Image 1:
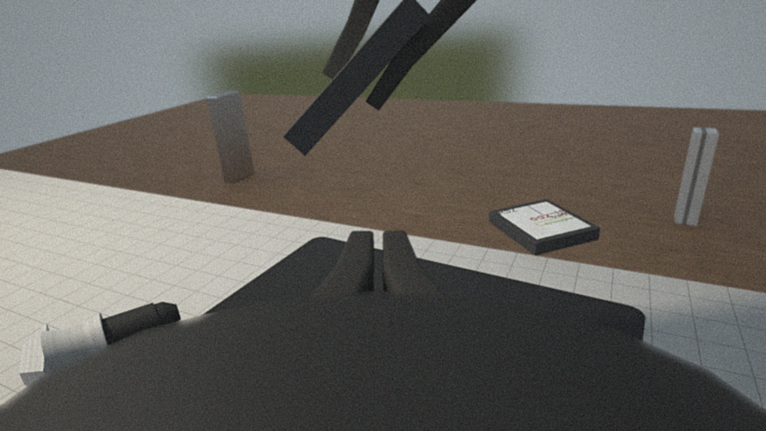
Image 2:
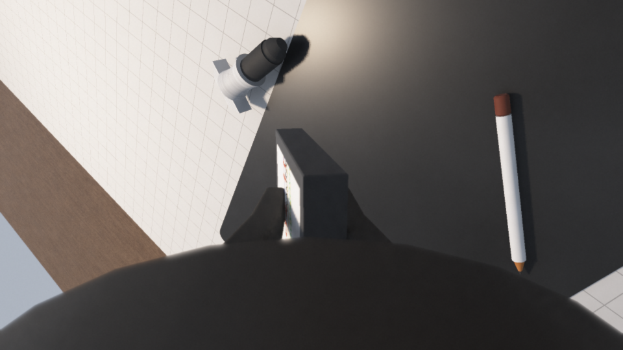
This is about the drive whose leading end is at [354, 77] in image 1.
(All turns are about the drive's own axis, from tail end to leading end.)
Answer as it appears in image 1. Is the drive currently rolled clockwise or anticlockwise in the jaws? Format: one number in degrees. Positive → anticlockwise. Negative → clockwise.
-10

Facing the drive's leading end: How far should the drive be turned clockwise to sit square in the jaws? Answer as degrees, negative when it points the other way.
-10

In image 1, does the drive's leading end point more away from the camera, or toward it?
Toward

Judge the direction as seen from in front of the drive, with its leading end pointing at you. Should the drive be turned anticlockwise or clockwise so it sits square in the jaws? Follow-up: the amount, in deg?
10° anticlockwise
